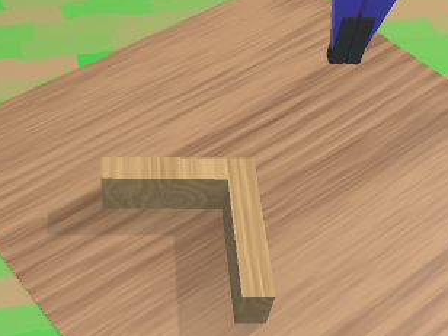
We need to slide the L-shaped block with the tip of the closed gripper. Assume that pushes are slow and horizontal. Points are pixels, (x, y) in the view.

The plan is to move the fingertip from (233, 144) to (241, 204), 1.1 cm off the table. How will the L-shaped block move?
It slides, and turns clockwise by about 15° (seen from above).
